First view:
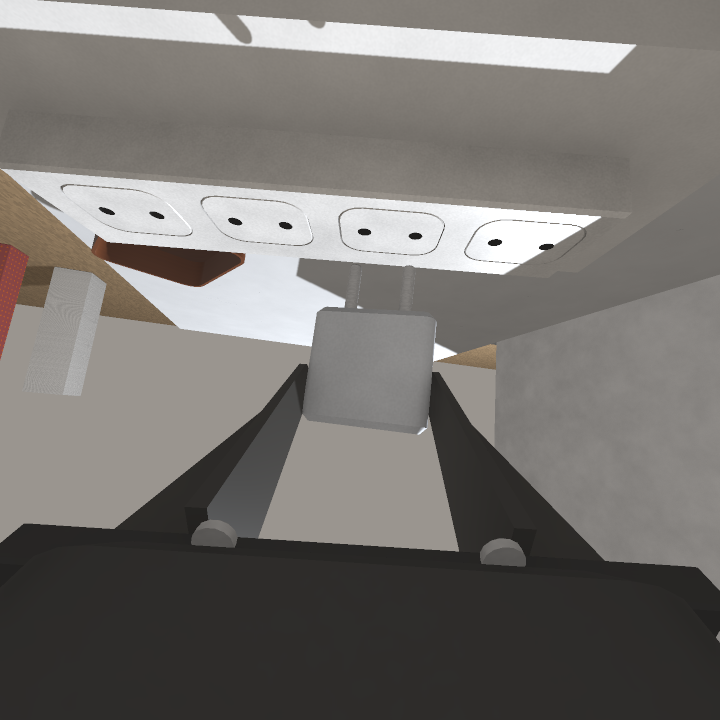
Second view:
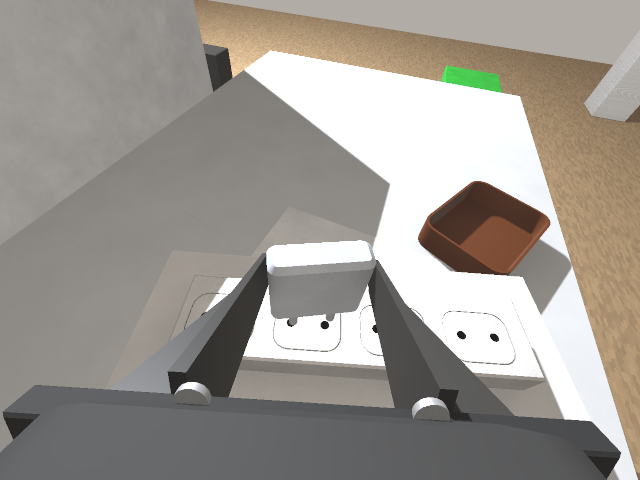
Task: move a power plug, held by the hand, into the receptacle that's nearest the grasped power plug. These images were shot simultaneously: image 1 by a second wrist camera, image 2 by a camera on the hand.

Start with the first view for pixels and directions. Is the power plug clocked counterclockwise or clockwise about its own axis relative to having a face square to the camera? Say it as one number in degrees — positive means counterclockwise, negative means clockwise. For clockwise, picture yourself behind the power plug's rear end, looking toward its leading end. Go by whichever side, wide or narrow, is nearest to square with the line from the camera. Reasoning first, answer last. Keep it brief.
Across its leading end, its midline runs from [350, 266] to [415, 267]
Square to the camera, that would run from [349, 262] to [415, 270]
So it's rolled about 12° counterclockwise
=> 12
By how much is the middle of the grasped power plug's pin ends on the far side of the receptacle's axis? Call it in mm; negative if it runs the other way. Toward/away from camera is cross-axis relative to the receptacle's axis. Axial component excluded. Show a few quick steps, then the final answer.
The first view: leading end at [382, 266], receptacle at [389, 234]
The second view: leading end at [311, 319], receptacle at [308, 323]
Let g be the gap along the axis, d the offset away from the first view's camera, and s the offset to the right in the first view
s ≈ -1.7 mm
In the first view it looks 10.9 mm out along the axis: 0.87 g + 0.5 d = 10.9
In the second view it looks 2.1 mm out along the axis: 0.41 g + 0.91 d = 2.1
Solving: g = 15.1 mm, d = -4.5 mm
=> -4.5
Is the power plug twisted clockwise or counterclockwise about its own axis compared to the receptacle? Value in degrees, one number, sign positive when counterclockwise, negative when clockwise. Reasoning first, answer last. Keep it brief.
Across its leading end, its midline runs from [350, 266] to [415, 267]
Matched to the receptacle, that would run from [349, 263] to [415, 270]
So it's rolled about 12° counterclockwise
=> 12
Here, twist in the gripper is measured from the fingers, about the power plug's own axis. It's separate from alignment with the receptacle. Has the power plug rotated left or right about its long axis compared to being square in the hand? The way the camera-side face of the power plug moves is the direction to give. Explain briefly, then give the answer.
Across its leading end, its midline runs from [350, 266] to [415, 267]
Square in the fingers, that would run from [349, 263] to [415, 270]
So it's rolled about 12° left
=> left
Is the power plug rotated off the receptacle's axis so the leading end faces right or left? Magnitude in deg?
2° right
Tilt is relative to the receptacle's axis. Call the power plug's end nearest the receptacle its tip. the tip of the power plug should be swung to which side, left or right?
left
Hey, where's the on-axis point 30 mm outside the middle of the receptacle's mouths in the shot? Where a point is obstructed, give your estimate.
[383, 311]
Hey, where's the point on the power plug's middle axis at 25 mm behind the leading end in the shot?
[374, 335]
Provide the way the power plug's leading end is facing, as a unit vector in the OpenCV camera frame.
[0.12, -0.98, 0.18]
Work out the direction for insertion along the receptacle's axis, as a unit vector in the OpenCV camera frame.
[0.09, -0.98, 0.18]
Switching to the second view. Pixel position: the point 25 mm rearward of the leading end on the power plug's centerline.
[315, 295]
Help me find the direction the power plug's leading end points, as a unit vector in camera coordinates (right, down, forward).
[-0.09, 0.63, 0.77]
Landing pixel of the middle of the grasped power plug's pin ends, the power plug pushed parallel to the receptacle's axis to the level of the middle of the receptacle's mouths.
[310, 331]
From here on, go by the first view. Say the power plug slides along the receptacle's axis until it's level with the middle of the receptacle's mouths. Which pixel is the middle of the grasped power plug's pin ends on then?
[385, 227]
